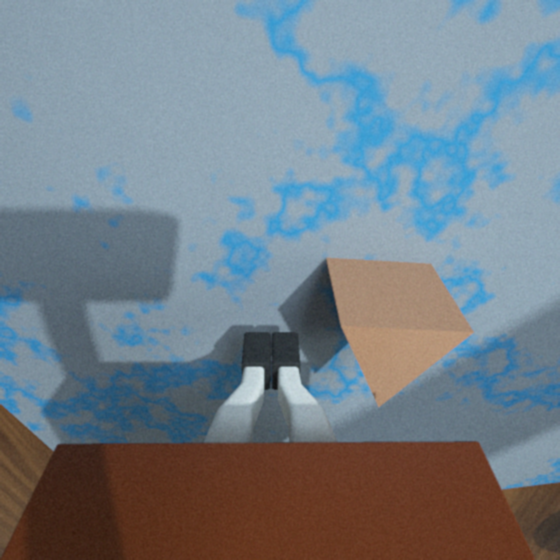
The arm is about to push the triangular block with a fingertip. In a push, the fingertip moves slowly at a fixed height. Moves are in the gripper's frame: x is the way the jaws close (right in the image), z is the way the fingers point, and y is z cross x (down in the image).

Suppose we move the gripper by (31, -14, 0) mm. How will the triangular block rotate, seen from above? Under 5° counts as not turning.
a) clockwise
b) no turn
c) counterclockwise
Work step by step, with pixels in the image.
The push goes from (271, 344) to (362, 315).
In the image, it goes mostly right.
The center of mass is at (383, 318). Projected to the push's height, it's at (379, 310).
The push's line passes through the center of mass.
Pushing right, through the center of mass, slides it with almost no turn.
Answer: b

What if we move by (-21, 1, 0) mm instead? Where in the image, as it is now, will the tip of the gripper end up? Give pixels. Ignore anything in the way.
(214, 347)

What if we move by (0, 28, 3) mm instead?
(271, 386)

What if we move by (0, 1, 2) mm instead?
(271, 344)

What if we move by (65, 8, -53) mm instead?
(517, 511)
